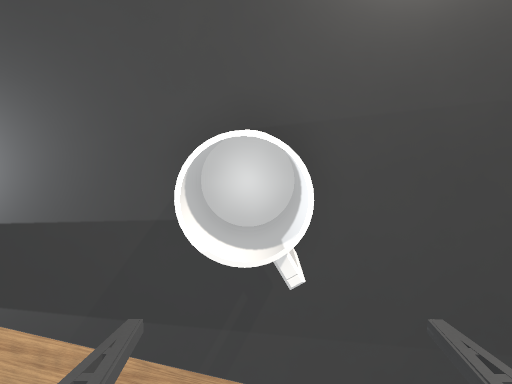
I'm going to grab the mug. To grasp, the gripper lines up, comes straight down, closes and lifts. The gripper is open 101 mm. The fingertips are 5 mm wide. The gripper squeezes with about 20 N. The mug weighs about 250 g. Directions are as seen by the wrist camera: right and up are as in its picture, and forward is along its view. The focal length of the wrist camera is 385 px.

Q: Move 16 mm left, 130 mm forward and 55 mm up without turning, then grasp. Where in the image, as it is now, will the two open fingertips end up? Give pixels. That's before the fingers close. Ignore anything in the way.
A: [175, 181] and [320, 181]

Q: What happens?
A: It's held firmly, and lifts cleanly.
